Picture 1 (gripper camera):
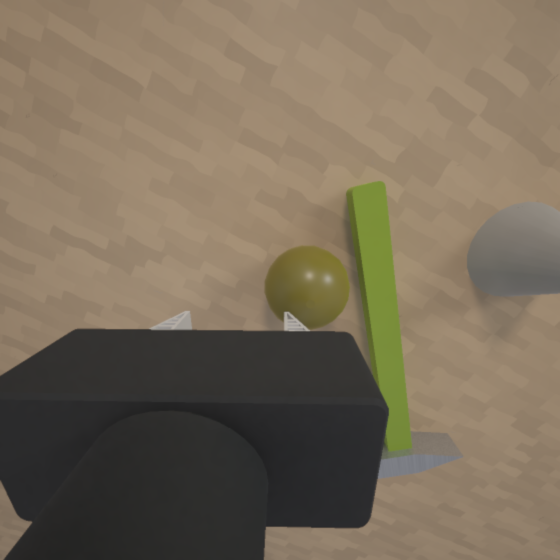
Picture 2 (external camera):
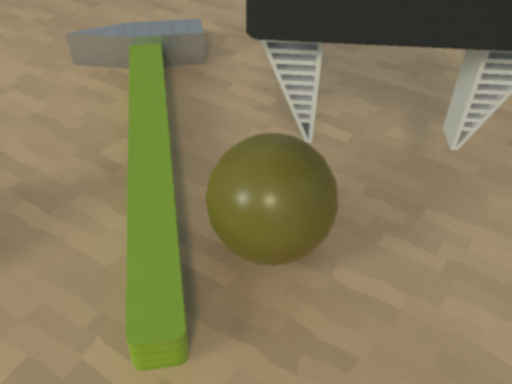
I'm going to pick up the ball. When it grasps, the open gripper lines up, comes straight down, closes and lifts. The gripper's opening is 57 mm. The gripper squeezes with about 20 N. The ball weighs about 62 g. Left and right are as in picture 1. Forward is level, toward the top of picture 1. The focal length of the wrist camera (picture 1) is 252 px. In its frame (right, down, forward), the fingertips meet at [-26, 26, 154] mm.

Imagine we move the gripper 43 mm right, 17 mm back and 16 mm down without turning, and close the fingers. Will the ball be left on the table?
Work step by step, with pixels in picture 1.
Open fingertips: [263, 335] and [346, 335]
Their height above the table: 41 mm
Way in: clear.
The fingers overlap it by 6 mm from their tips.
They meet a corner or a slope.
That's too steep for friction to hold.
Answer: Yes.
